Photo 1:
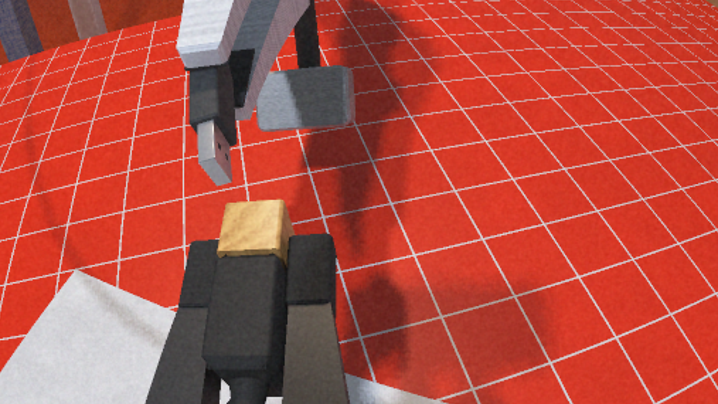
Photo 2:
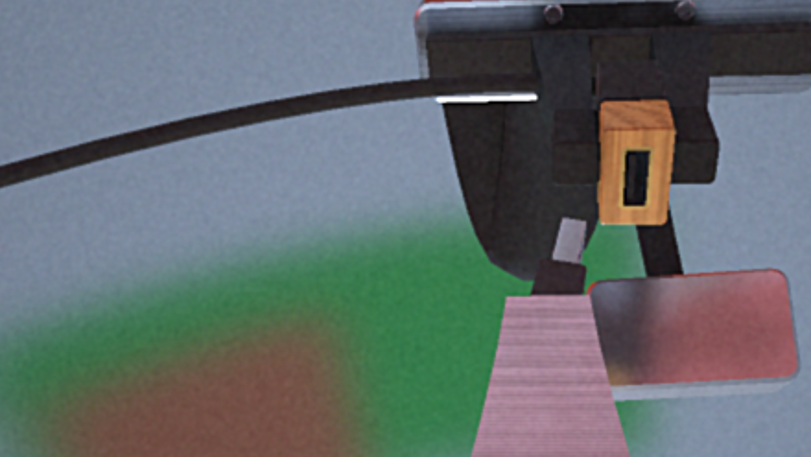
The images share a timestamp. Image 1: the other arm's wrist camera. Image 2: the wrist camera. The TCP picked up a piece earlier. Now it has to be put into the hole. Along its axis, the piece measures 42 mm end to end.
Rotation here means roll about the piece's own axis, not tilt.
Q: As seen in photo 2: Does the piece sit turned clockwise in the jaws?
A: yes
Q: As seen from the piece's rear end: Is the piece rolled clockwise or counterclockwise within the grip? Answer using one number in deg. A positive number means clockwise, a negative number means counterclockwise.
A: 4
